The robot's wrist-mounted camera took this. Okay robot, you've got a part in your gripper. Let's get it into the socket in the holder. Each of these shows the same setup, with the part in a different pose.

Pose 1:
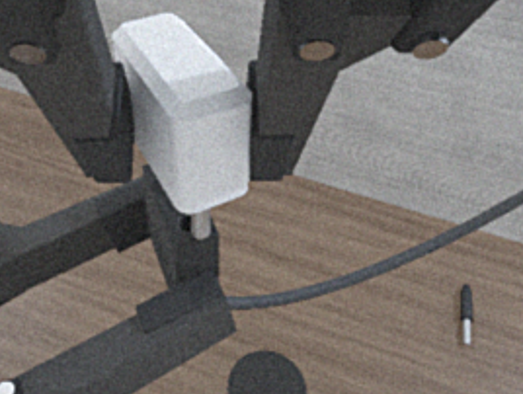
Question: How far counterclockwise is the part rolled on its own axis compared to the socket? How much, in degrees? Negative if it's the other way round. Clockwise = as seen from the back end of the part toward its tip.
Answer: 7
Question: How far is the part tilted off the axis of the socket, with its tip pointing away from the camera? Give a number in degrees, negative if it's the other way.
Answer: 0
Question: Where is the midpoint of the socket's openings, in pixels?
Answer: (177, 196)
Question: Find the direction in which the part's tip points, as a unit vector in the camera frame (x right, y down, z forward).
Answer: [0.00, 0.79, 0.61]

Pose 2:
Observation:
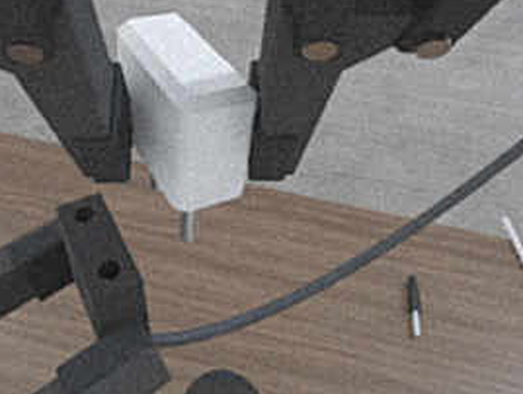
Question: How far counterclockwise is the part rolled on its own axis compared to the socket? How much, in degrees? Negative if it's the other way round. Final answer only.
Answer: 0
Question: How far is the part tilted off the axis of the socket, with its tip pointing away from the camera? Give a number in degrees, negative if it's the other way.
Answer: -2
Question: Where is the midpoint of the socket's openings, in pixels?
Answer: (96, 239)
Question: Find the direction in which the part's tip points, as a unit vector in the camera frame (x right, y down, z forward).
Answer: [-0.09, 0.82, 0.56]

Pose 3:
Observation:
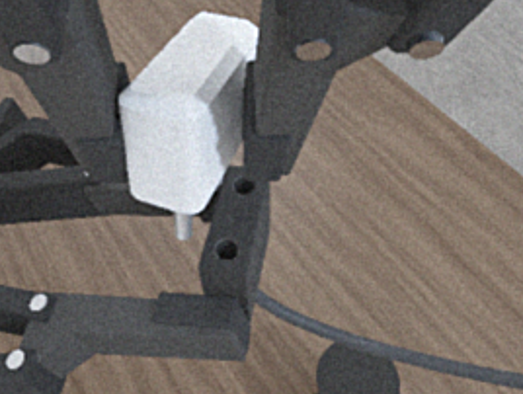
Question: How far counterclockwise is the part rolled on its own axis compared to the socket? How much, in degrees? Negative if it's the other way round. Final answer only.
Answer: -8
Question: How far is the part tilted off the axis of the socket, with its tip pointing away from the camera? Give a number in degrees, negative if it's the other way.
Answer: -10
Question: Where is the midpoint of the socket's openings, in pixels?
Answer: (235, 215)
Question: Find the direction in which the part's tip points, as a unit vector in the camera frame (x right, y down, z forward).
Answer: [0.00, 0.79, 0.61]

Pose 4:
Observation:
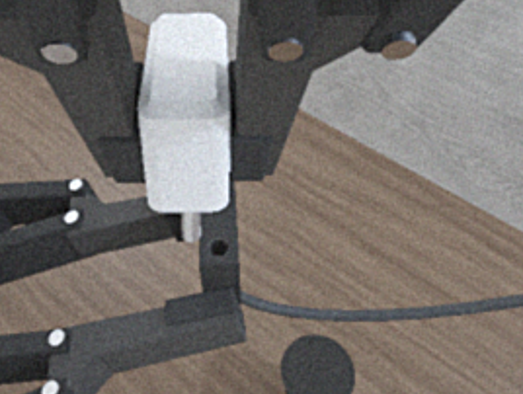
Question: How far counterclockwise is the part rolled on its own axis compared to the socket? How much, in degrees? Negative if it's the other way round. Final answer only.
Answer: 0
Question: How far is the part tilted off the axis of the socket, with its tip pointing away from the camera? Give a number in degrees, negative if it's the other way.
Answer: -6
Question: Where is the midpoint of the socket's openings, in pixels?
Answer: (218, 220)
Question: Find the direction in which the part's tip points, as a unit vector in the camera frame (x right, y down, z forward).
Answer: [0.00, 0.79, 0.61]

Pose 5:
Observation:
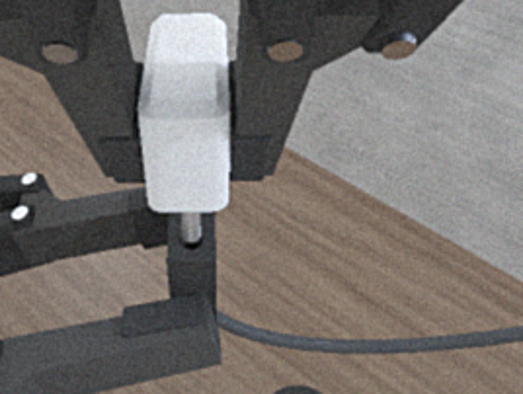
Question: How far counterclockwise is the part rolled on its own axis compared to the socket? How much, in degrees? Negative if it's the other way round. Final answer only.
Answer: 0
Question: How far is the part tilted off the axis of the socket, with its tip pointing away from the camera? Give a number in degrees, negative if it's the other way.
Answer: 0
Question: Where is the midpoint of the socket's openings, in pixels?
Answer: (192, 210)
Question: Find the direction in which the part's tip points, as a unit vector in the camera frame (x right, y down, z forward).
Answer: [0.00, 0.79, 0.61]

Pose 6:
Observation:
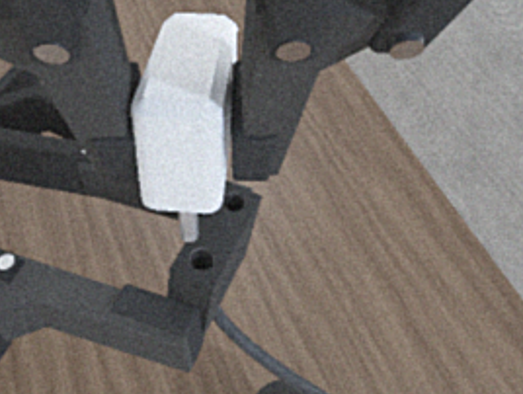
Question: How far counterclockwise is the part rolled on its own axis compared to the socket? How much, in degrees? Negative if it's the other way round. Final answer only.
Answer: 19
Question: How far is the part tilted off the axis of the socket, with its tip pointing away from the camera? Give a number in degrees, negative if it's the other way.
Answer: -9
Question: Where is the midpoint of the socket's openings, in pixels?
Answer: (218, 229)
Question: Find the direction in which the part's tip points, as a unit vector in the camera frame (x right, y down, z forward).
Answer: [0.00, 0.79, 0.61]

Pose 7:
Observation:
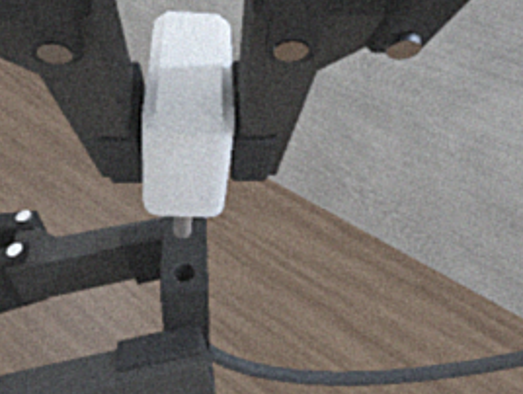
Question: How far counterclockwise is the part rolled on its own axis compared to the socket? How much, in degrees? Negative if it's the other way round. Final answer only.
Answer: -1
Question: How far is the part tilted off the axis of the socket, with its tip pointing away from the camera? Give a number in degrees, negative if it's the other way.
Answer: 10
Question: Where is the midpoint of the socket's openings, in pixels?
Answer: (184, 243)
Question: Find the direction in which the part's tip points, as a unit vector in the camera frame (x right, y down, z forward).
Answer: [-0.07, 0.73, 0.68]

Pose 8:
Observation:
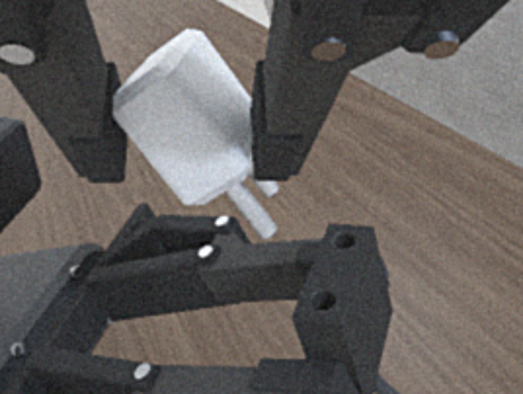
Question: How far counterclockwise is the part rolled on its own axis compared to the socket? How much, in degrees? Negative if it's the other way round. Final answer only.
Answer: 23
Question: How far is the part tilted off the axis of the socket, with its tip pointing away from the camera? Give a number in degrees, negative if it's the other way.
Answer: -12
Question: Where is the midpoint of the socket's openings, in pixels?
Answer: (334, 267)
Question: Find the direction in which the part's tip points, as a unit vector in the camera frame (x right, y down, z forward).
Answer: [0.59, 0.78, 0.21]
